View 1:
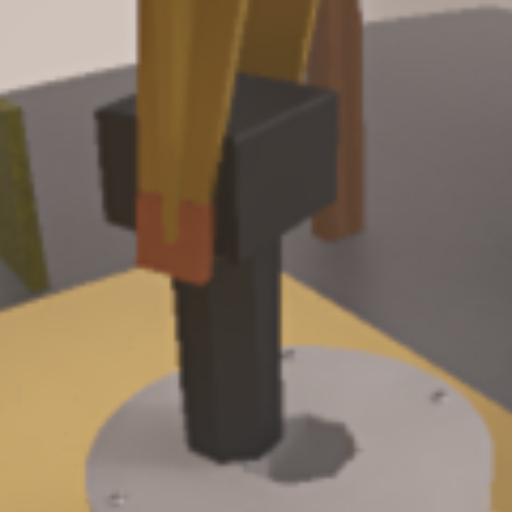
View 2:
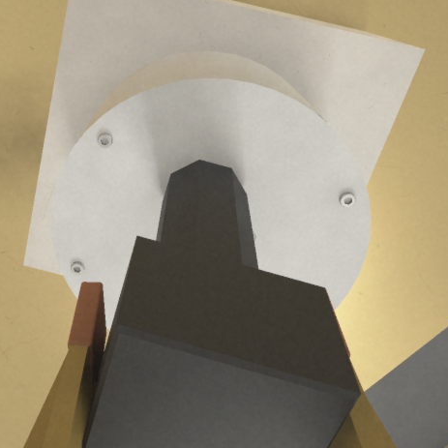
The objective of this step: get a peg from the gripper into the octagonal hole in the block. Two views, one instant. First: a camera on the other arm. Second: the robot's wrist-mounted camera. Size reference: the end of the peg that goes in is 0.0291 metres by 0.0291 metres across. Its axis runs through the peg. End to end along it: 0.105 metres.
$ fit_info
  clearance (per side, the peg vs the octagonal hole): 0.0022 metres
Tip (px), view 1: (233, 432)
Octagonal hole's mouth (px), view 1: (297, 446)
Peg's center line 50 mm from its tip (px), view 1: (225, 288)
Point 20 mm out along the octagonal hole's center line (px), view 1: (293, 390)
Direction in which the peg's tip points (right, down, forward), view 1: [-0.02, 0.84, 0.53]
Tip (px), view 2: (204, 197)
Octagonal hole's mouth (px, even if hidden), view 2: (207, 241)
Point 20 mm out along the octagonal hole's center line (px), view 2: (209, 268)
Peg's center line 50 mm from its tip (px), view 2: (203, 276)
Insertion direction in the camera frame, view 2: [0.12, -0.35, 0.93]
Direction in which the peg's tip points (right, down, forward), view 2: [0.15, -0.40, 0.90]
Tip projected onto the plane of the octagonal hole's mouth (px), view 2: (203, 194)
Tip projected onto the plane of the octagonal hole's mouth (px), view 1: (233, 440)
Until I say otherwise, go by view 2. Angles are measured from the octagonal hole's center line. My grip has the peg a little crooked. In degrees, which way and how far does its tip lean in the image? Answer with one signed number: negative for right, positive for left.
-2°
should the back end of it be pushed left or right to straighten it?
right
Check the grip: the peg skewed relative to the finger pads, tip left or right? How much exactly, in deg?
Right, 3 degrees
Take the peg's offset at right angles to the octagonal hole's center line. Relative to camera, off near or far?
Near
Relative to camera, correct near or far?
Far
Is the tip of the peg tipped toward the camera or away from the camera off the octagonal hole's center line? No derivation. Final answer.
Toward
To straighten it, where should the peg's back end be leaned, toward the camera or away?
It should be leaned toward the camera.
